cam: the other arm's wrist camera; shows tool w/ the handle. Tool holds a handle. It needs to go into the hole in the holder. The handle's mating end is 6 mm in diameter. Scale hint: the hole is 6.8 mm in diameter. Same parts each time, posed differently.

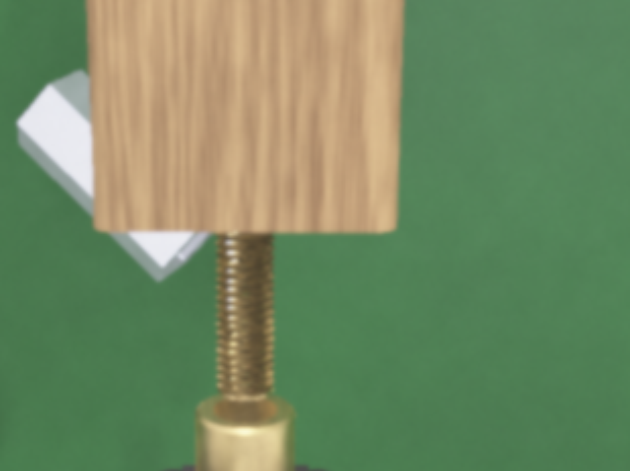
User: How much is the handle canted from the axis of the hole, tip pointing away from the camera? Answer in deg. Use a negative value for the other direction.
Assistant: 0
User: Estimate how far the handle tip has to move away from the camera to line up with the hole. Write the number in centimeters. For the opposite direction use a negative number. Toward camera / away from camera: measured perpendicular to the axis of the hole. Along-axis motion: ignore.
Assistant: 0.00
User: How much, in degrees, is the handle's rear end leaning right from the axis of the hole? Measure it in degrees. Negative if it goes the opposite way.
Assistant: 0
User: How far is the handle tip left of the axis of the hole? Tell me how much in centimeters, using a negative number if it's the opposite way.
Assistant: 0.00

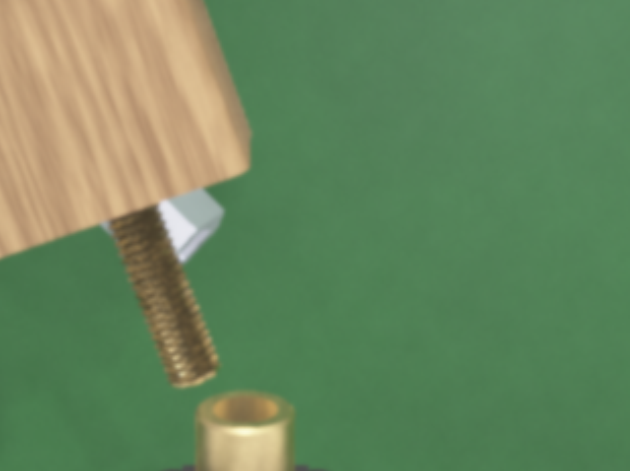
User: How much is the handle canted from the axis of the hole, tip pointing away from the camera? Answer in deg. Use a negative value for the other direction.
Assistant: -3
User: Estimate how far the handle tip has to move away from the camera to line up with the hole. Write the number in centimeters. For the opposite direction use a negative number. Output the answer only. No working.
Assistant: -0.24
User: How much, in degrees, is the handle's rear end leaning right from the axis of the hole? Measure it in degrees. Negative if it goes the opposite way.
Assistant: -19
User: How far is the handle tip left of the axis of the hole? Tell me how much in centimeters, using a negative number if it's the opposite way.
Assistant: +0.52
